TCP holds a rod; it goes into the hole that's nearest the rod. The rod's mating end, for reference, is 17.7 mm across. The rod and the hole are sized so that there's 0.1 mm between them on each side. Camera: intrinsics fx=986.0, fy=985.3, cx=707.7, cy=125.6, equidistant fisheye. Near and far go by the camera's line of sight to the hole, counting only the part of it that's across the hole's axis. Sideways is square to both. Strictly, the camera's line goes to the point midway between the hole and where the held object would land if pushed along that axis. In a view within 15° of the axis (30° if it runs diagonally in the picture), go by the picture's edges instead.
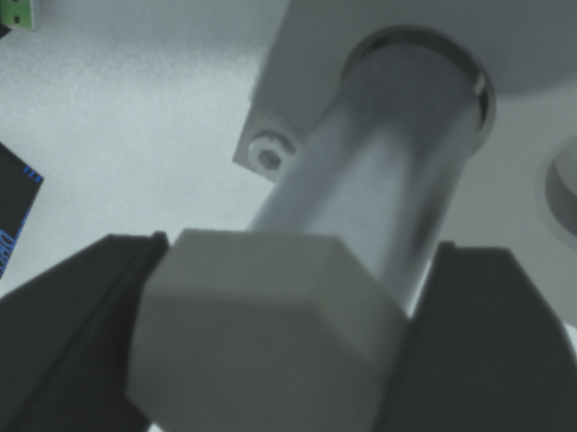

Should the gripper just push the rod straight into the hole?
Yes. It's lined up and straight, so slide it straight in.
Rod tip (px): (411, 109)
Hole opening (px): (416, 99)
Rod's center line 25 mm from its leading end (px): (349, 227)
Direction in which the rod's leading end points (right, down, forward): [0.00, -0.49, 0.87]
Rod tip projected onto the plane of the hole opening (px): (416, 100)
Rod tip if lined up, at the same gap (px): (411, 109)
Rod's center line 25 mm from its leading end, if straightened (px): (349, 226)
